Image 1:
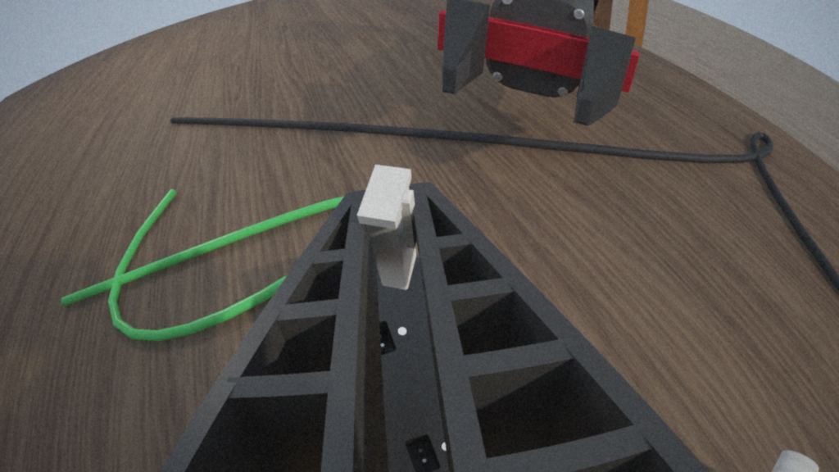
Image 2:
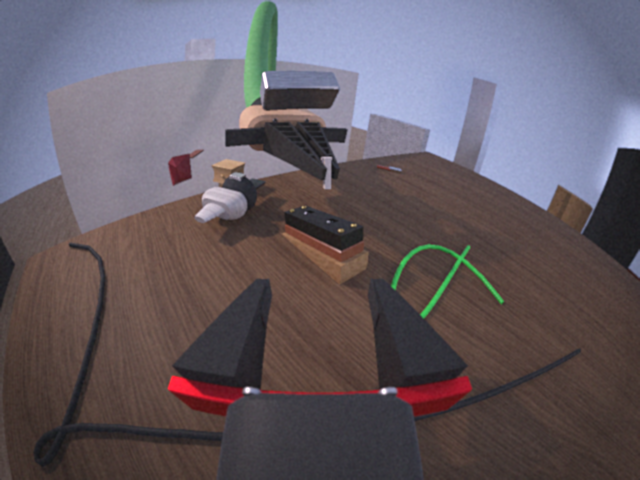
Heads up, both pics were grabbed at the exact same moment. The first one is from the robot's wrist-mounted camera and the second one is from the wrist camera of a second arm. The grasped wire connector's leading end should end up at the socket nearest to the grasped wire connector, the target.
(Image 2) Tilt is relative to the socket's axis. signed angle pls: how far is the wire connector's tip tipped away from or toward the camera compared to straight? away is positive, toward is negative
-5°

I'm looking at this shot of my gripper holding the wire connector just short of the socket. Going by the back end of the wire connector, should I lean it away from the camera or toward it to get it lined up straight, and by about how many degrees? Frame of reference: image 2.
Toward the camera, 5°

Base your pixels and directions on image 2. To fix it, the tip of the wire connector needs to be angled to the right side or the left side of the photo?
It needs to be angled to the right side.

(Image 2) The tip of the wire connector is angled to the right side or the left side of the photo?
It is angled to the left side.

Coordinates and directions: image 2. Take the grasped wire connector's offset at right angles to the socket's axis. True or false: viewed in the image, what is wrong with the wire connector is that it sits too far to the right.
False

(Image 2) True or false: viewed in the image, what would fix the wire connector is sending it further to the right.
True

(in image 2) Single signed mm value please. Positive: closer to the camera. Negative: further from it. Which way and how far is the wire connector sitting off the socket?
5
